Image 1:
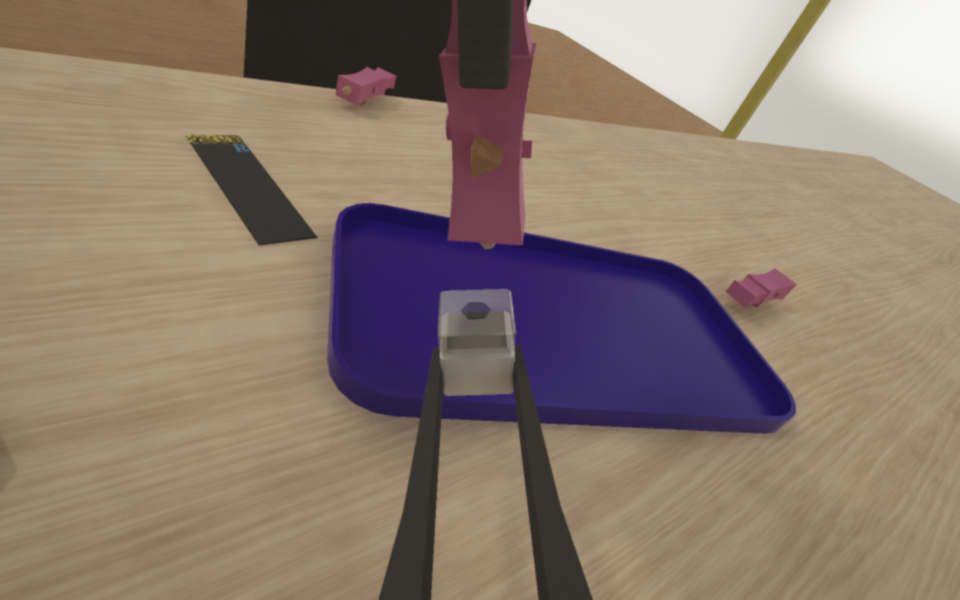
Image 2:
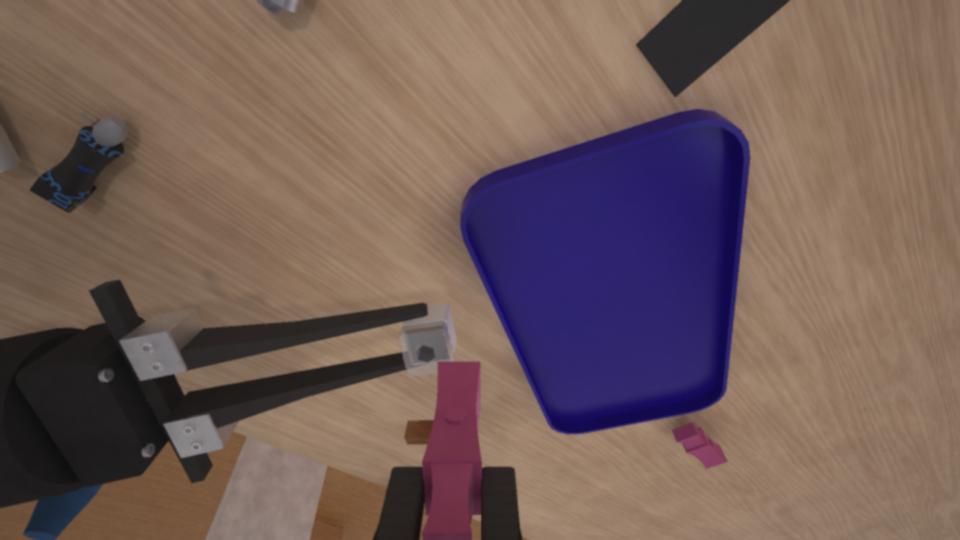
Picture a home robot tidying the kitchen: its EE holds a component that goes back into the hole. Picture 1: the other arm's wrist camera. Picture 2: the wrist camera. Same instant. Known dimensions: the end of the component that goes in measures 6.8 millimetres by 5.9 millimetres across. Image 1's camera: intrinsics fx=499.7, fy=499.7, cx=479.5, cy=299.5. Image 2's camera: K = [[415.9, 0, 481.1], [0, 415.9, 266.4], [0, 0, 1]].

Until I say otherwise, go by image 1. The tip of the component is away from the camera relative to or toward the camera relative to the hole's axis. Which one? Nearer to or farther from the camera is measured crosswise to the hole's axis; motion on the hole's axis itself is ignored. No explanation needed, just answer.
Away
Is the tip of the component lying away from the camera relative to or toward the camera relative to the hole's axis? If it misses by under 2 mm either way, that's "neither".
Away
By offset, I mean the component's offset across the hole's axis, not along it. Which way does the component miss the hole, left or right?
right
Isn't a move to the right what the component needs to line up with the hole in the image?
No
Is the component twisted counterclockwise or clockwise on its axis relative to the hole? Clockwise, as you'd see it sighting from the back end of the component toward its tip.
Clockwise
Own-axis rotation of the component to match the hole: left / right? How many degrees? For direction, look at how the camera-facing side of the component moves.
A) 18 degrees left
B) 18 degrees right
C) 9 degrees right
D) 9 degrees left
C
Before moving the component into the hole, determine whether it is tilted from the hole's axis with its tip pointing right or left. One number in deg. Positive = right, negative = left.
-1
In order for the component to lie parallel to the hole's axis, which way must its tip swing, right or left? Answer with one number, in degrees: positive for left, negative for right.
-1
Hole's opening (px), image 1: (475, 310)
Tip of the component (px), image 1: (487, 246)
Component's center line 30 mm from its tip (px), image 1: (489, 133)
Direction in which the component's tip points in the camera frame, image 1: [0.00, 0.79, 0.61]
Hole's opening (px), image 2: (425, 354)
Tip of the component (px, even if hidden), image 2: (460, 374)
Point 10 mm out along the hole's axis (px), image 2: (421, 369)
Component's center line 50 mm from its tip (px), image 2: (452, 498)
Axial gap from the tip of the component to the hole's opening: 10.6 mm
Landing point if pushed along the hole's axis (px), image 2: (461, 357)
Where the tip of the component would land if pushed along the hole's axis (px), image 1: (488, 278)
